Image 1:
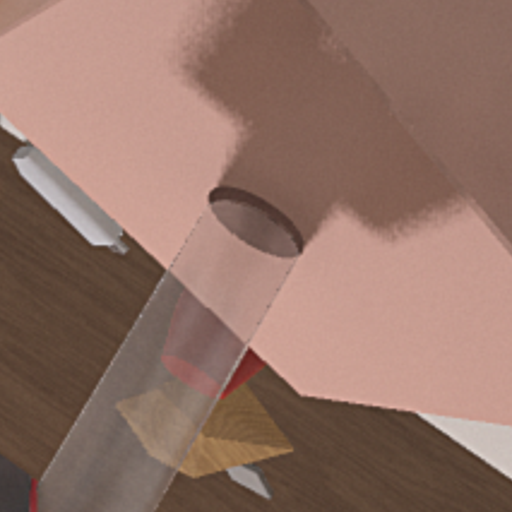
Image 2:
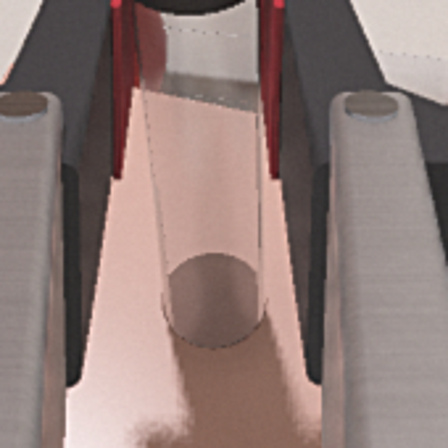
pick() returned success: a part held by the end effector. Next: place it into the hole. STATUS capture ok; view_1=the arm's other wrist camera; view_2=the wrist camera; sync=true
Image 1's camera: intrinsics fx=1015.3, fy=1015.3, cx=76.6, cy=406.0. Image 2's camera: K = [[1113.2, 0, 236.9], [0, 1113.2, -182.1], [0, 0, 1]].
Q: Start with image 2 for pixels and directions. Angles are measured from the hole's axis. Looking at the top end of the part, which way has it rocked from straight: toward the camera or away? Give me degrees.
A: Toward the camera, 2°

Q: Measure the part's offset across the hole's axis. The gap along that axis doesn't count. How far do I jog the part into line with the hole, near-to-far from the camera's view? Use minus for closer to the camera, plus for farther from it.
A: +2.0 mm

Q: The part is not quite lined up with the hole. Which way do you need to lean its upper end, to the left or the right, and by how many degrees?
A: To the right, 3°
